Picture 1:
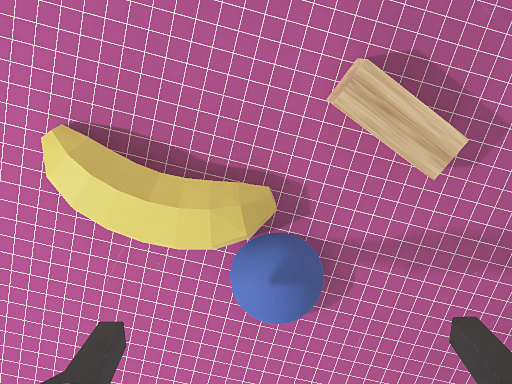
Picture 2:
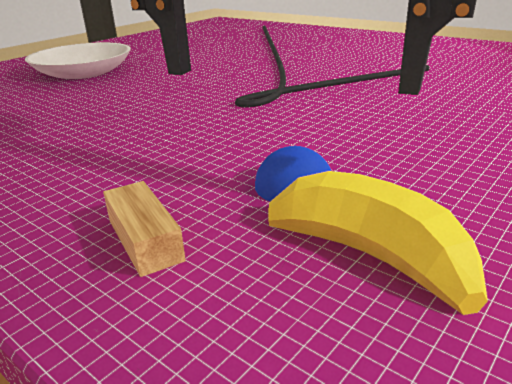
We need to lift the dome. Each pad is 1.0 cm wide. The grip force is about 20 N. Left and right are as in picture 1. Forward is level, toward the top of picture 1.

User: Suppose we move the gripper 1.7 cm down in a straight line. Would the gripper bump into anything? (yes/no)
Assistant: no
